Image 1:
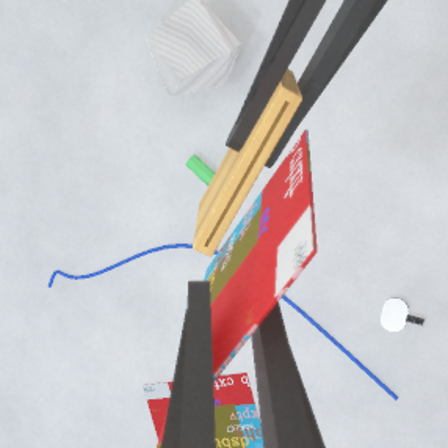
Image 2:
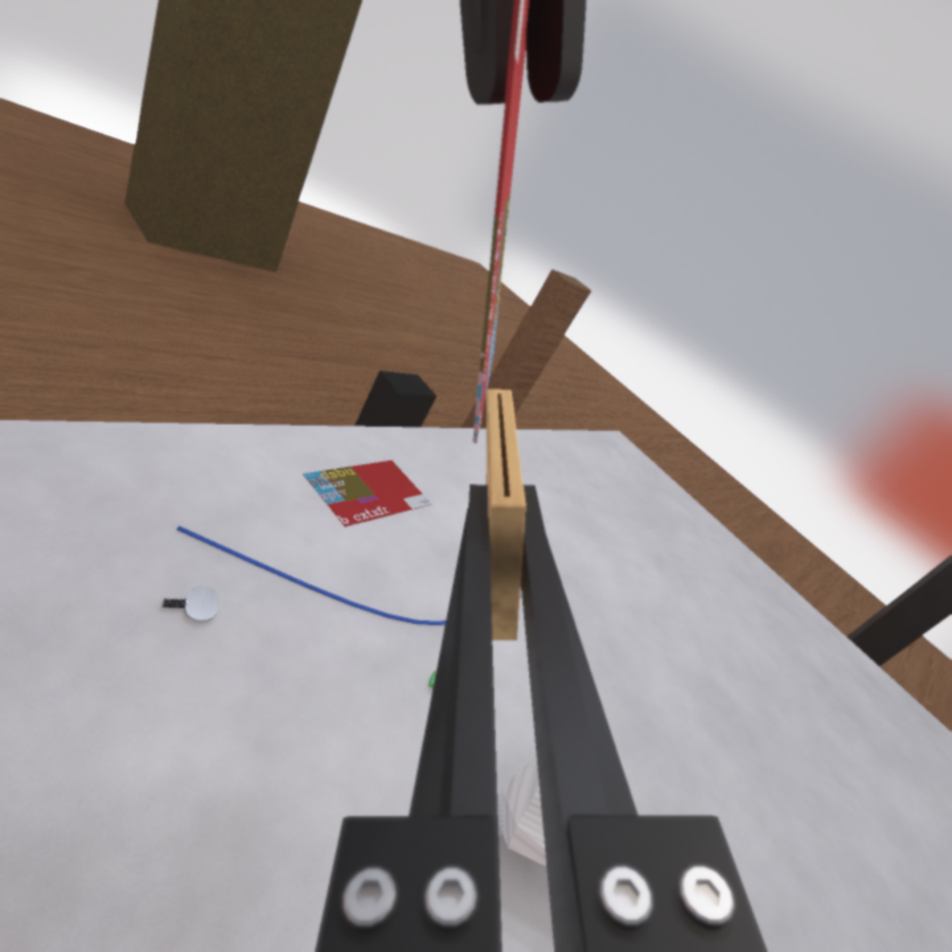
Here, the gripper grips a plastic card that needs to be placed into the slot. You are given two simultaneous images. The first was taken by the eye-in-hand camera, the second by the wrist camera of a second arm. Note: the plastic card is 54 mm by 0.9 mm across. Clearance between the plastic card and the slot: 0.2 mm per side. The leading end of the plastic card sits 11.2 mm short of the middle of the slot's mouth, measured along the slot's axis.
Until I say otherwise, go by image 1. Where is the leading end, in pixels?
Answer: (254, 203)

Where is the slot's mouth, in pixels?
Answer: (244, 178)

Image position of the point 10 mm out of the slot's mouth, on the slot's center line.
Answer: (244, 189)

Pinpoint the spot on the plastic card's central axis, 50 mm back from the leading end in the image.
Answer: (242, 275)

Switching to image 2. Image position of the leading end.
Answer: (484, 392)

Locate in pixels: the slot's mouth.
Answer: (502, 436)

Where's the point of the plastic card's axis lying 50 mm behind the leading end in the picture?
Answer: (508, 159)

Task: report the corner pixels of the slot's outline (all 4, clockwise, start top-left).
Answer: (497, 394), (501, 394), (510, 494), (503, 494)

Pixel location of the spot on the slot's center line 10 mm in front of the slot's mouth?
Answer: (503, 399)

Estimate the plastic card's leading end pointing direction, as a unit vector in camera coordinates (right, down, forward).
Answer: [-0.09, 0.86, 0.51]

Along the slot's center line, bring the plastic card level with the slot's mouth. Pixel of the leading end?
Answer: (484, 432)

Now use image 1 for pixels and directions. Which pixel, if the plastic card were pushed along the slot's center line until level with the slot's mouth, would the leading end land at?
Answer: (254, 190)

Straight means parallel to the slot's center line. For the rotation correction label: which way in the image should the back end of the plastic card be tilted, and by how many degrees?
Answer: Right, 4°

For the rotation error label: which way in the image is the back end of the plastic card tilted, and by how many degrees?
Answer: Left, 4°

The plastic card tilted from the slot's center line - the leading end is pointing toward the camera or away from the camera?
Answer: away

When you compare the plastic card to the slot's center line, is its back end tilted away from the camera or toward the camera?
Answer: toward

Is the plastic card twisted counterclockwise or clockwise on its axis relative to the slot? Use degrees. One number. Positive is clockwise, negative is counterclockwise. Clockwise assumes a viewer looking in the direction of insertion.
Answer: 5

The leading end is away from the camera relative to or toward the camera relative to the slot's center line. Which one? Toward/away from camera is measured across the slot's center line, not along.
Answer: away

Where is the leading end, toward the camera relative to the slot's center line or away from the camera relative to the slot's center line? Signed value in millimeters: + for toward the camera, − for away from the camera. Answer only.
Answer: -4.1

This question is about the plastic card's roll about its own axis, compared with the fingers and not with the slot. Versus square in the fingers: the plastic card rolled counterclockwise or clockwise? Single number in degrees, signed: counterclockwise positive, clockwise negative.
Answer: -32

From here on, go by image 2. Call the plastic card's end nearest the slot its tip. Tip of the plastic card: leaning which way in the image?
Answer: Left

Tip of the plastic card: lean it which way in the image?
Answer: Right
